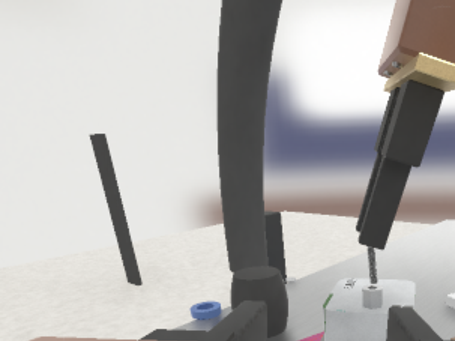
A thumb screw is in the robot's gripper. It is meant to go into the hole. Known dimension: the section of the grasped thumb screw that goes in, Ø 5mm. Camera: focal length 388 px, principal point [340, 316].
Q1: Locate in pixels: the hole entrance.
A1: [372, 287]
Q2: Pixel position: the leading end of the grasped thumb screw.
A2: [374, 282]
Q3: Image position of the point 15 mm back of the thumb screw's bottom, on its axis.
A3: [371, 260]
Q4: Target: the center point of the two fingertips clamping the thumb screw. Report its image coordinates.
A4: [368, 238]
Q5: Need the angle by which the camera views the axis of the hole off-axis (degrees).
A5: 71 degrees
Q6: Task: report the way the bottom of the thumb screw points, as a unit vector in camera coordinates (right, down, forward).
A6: [0.13, 0.89, 0.44]
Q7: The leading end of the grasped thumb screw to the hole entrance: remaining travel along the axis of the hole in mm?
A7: 5.6 mm
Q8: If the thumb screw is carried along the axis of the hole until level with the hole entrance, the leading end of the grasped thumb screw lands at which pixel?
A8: [374, 291]
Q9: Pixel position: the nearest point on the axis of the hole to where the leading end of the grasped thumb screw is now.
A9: [372, 279]
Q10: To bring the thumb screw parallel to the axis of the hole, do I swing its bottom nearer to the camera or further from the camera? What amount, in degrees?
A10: Can't tell exactly from this view: probably between 7 degrees nearer and 24 degrees further. I'd look again from closer, or from another side.
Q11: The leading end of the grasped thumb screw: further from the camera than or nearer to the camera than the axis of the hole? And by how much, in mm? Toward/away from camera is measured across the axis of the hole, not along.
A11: Hard to tell from this view: probably between 18.0 mm nearer and 5.0 mm nearer. A closer look or another angle would help.
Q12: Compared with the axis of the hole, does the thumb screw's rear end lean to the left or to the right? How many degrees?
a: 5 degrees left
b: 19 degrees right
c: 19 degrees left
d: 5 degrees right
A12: a
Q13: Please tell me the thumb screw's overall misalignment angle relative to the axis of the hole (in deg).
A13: 6 degrees
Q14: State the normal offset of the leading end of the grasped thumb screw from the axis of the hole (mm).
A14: 7.4 mm
